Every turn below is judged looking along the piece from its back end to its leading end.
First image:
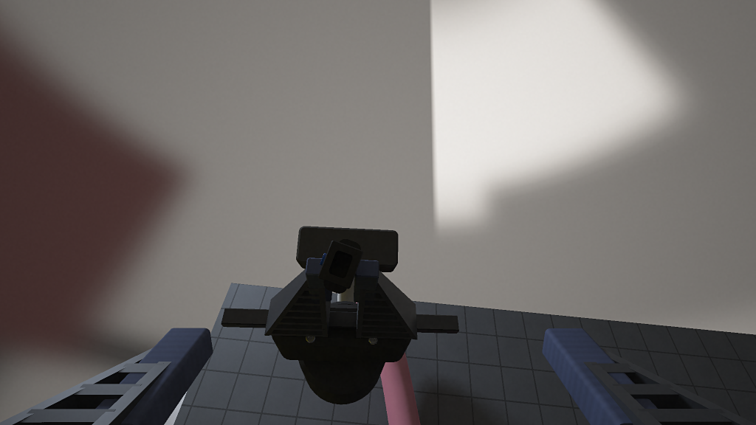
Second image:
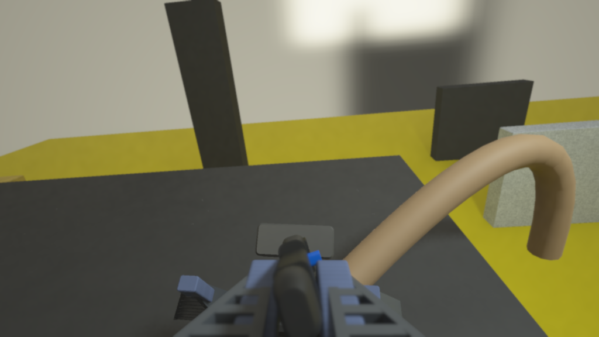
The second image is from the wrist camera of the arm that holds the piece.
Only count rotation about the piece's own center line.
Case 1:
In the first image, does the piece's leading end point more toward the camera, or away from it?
Toward
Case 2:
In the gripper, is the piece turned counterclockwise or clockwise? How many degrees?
18 deg counterclockwise
